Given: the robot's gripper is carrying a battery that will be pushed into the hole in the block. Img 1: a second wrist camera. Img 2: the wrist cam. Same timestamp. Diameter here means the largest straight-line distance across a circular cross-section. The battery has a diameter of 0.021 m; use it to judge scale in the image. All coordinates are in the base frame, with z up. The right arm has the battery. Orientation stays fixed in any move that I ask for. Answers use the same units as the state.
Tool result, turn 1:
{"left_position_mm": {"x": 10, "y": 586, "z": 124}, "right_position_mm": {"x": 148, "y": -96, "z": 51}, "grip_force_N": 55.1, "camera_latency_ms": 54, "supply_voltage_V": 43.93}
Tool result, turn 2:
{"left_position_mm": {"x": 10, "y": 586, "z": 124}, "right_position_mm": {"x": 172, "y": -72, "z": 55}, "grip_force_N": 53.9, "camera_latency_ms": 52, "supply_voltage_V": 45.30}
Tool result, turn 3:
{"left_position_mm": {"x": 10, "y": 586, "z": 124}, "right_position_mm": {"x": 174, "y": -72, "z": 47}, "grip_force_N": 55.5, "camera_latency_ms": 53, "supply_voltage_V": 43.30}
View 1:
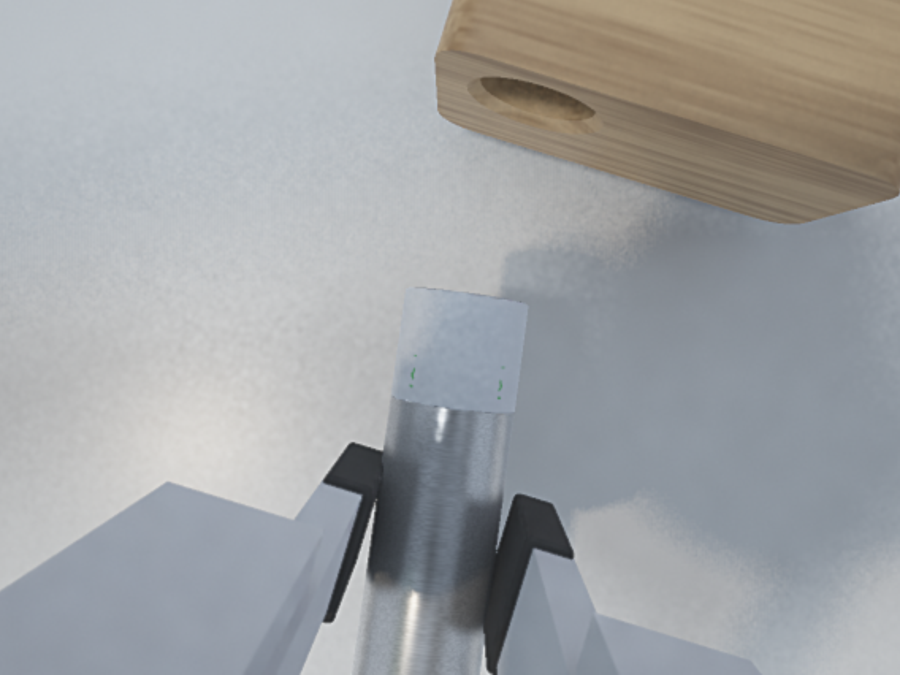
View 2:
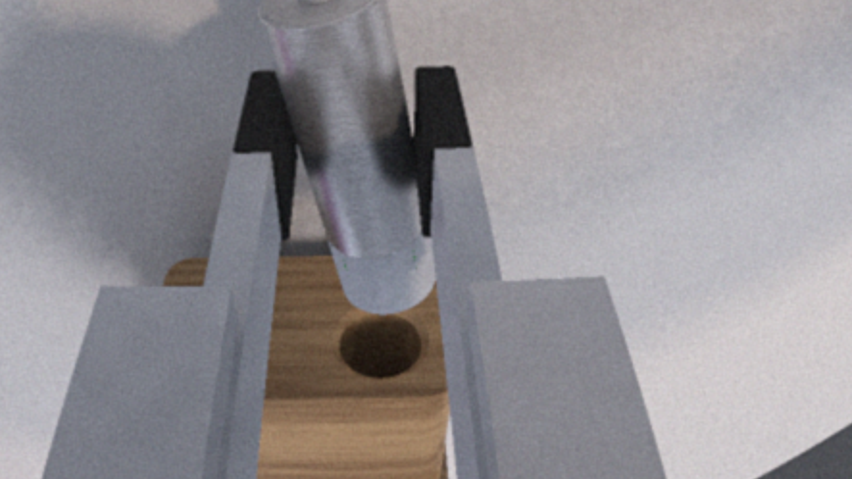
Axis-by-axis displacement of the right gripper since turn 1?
{"x": 26, "y": 24, "z": -4}
